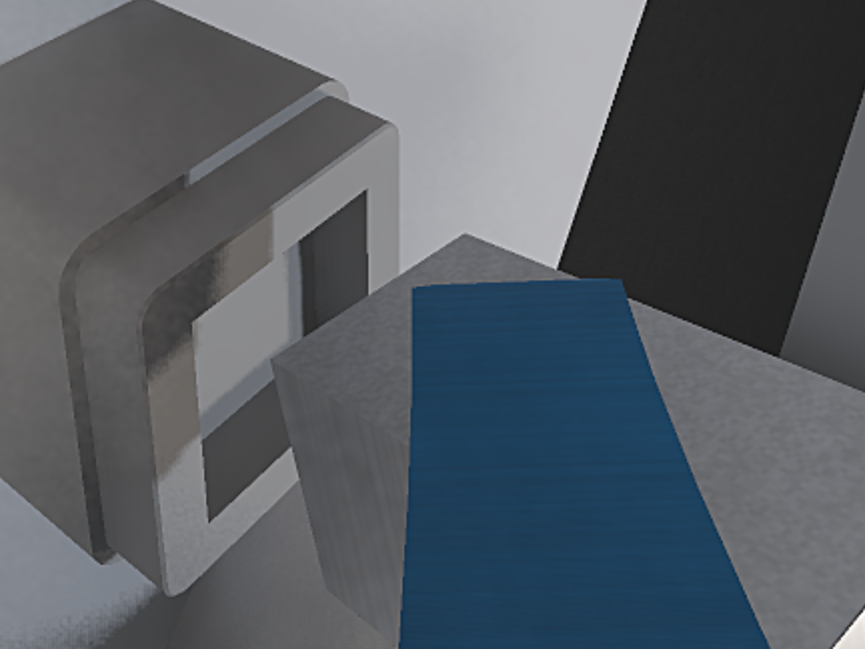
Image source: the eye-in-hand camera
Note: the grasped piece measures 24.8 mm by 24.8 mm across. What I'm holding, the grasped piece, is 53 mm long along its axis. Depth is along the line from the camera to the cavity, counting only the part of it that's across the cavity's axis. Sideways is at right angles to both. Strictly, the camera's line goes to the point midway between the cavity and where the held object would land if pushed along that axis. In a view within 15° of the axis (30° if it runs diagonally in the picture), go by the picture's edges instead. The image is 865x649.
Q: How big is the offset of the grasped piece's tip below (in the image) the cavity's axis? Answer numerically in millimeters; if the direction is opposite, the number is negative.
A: -1
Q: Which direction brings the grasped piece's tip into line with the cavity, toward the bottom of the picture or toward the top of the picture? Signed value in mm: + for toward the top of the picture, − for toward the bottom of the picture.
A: -1
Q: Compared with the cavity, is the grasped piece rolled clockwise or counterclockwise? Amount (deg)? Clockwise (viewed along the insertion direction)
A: Counterclockwise, 1°
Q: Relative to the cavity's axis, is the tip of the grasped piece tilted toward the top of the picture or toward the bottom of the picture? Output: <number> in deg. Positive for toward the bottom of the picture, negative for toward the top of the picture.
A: 1
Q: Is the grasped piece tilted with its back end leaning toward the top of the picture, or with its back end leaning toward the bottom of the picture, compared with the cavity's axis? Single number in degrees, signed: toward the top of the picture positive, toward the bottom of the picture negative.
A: 1
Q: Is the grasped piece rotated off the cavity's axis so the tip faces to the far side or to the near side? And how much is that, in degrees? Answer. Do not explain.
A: Far side, 17°
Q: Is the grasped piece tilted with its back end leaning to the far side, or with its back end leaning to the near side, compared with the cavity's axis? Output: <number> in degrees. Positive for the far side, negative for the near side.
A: -17
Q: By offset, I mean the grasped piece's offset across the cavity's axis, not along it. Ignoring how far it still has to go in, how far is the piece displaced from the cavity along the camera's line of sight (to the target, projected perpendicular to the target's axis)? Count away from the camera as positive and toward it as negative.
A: -14 mm
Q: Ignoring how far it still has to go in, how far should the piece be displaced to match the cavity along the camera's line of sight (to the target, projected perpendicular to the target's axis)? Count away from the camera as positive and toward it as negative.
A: +14 mm
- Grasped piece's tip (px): [397, 403]
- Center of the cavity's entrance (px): [290, 350]
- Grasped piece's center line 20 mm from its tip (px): [548, 493]
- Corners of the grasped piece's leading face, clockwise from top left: [269, 359], [463, 232], [506, 441], [325, 588]
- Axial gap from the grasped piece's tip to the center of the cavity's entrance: 22 mm
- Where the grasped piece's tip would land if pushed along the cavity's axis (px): [240, 307]
